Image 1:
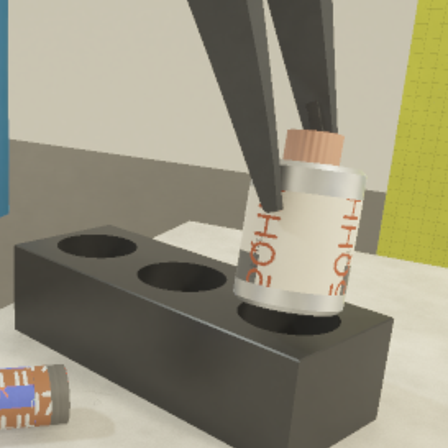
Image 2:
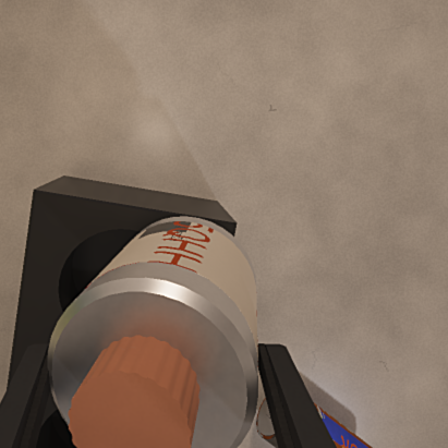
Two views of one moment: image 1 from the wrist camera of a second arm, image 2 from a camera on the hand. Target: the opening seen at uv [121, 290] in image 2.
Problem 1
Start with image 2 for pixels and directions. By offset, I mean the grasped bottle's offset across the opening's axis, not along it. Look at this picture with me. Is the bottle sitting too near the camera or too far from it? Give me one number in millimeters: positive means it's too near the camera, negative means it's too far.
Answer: +9 mm

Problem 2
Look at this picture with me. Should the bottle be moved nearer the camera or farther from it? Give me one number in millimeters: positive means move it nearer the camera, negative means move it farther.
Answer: -9 mm

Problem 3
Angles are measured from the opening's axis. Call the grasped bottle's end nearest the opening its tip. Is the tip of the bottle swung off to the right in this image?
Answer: Yes.

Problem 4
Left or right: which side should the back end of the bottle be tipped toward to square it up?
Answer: Right

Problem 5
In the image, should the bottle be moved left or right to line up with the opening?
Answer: Left

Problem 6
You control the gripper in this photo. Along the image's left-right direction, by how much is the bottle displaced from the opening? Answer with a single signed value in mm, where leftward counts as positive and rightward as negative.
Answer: -21 mm

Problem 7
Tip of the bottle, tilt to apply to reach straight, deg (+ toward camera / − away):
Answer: -3°
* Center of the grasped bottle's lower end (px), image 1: (286,304)
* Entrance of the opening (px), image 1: (288,314)
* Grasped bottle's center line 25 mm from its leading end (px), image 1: (296,242)
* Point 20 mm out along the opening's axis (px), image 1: (293,270)
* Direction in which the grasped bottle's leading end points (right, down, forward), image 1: [-0.13, 0.98, 0.16]
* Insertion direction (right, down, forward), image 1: [-0.03, 0.94, 0.35]
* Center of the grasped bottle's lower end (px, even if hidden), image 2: (186,281)
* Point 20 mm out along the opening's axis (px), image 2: (116,314)
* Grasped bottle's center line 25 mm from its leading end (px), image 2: (172,316)
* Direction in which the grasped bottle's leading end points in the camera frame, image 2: [0.21, -0.16, 0.96]
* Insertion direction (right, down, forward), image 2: [0.00, -0.12, 0.99]
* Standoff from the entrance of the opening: 13 mm
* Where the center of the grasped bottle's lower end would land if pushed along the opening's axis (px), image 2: (184,268)
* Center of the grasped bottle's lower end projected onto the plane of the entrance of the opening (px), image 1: (282,334)

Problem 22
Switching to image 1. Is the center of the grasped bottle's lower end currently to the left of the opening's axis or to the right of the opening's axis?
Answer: Left

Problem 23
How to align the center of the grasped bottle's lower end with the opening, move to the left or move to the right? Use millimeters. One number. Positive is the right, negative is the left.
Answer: 1
